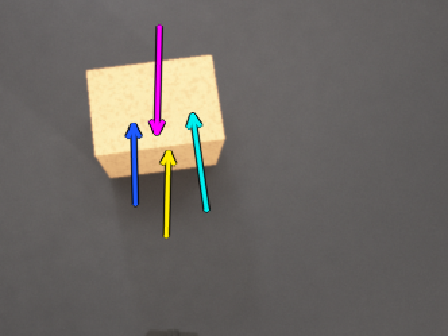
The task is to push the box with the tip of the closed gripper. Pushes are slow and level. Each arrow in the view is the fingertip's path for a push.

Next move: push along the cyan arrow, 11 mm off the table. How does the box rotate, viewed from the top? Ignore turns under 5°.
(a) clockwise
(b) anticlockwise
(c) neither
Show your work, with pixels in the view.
The push goes from [206, 209] to [192, 115].
In the view, it goes mostly up.
The center of mass is at [156, 121]. Projected to the push's height, it's at [157, 130].
The push's line passes right of the center of mass.
Pushing up, right of the center of mass, turns it counterclockwise.
Answer: b
